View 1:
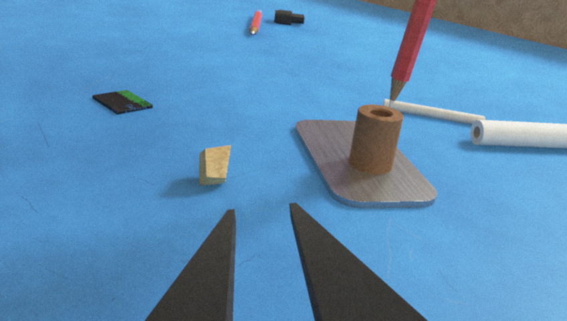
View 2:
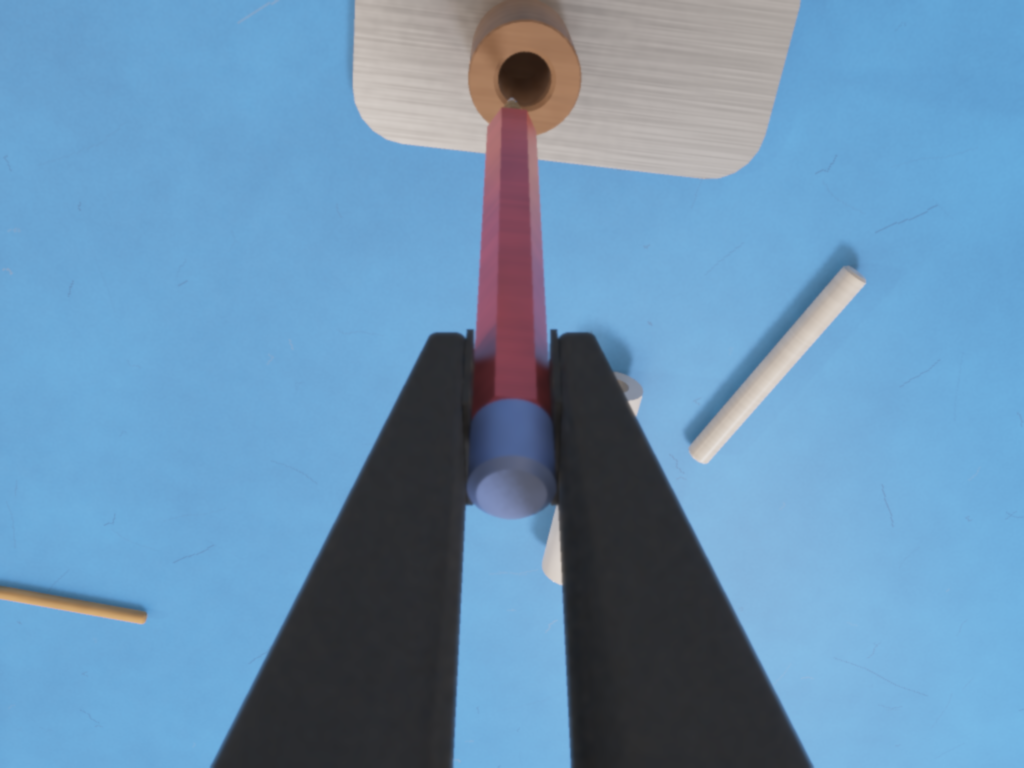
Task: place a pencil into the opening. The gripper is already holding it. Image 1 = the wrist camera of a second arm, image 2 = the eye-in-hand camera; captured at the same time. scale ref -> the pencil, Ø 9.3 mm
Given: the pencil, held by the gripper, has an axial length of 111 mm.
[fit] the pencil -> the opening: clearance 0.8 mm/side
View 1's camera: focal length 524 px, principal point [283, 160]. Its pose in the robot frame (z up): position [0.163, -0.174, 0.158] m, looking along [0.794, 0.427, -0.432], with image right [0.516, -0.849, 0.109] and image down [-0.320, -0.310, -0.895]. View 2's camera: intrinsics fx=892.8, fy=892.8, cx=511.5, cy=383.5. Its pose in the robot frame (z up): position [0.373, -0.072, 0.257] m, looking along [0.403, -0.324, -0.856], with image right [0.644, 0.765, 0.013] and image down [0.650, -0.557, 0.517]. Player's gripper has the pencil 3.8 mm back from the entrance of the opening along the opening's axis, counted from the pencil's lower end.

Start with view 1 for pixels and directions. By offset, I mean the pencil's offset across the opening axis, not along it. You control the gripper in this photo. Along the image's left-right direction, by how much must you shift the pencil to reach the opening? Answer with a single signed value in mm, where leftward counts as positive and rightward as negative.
+4.0 mm
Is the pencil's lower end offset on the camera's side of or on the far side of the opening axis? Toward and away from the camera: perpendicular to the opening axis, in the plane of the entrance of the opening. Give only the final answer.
Camera's side
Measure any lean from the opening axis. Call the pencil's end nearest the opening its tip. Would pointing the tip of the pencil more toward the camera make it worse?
Yes
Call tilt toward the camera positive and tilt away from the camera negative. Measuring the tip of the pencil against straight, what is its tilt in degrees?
+3°
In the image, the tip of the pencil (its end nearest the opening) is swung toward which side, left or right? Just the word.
left
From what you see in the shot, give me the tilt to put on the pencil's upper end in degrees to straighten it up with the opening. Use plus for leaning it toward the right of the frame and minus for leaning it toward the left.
-6°
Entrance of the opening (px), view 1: [380, 112]
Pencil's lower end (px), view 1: [390, 106]
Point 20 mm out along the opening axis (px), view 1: [388, 74]
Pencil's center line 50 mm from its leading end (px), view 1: [423, 6]
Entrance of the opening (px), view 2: [524, 80]
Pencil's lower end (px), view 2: [511, 100]
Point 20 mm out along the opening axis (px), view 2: [527, 104]
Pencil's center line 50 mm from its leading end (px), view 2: [511, 217]
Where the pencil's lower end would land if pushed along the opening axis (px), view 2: [511, 95]
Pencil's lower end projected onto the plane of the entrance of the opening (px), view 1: [388, 114]
